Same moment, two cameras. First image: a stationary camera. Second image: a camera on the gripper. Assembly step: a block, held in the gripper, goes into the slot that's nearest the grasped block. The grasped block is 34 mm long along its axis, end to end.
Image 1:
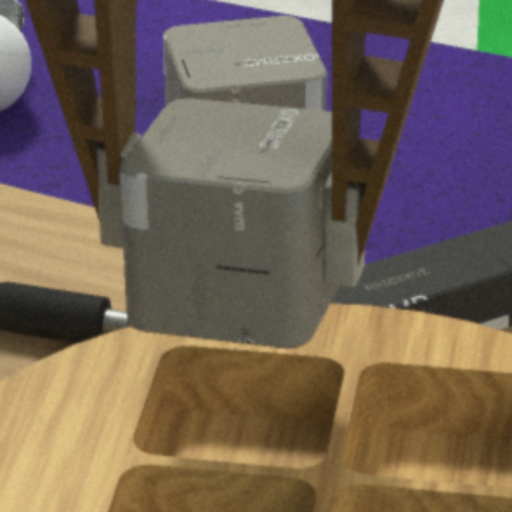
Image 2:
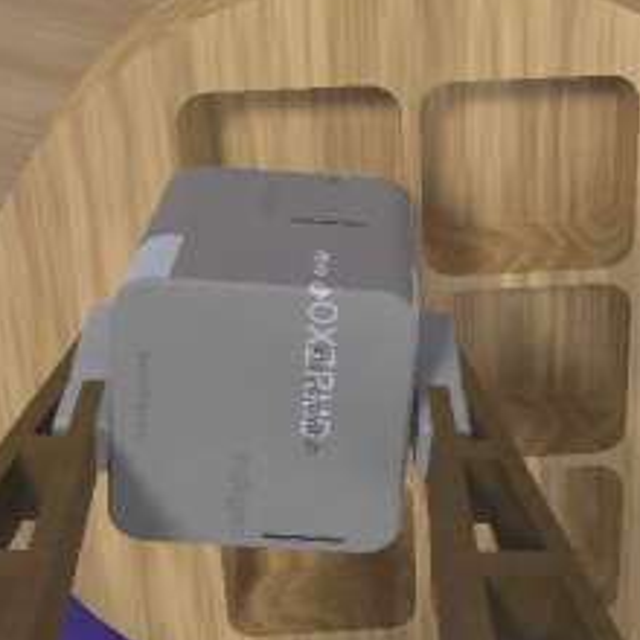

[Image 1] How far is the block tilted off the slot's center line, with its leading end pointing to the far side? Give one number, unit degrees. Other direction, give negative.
-5
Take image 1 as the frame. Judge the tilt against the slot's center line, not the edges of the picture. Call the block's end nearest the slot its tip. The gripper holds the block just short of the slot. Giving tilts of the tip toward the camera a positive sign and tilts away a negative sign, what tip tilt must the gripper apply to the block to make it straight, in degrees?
-5°
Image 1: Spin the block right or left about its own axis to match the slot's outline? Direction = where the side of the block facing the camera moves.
Right
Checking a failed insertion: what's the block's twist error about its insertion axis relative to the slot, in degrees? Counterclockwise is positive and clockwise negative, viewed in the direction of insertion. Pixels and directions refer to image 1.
-6°
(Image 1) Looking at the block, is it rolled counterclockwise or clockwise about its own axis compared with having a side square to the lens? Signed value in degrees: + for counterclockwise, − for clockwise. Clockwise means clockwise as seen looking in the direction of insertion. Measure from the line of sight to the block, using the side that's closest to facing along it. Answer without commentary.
-17
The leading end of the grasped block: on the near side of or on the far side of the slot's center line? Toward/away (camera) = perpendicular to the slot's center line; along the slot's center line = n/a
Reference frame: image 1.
Near side
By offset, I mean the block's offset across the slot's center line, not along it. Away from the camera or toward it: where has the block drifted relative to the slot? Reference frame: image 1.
Toward it
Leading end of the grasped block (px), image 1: [238, 297]
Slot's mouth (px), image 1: [240, 404]
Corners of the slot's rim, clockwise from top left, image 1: [165, 343], [347, 359], [322, 470], [127, 452]
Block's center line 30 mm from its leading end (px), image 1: [235, 161]
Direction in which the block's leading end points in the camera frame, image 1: [0.02, 0.90, 0.43]
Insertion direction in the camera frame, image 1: [0.01, 0.86, 0.50]
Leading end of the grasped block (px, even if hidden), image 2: [285, 281]
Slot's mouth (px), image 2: [294, 189]
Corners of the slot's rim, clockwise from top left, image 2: [173, 93], [400, 84], [406, 278], [193, 289]
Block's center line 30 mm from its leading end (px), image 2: [263, 402]
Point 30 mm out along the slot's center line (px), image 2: [283, 288]
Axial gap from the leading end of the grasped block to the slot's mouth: 26.8 mm
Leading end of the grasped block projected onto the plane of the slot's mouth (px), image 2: [294, 194]
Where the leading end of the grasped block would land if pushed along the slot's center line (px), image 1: [239, 407]
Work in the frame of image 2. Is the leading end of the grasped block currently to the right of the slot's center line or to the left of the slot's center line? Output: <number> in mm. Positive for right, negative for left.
0.1
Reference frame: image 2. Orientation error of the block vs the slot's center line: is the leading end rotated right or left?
Right
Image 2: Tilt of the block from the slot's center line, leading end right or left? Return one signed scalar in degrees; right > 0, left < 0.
2
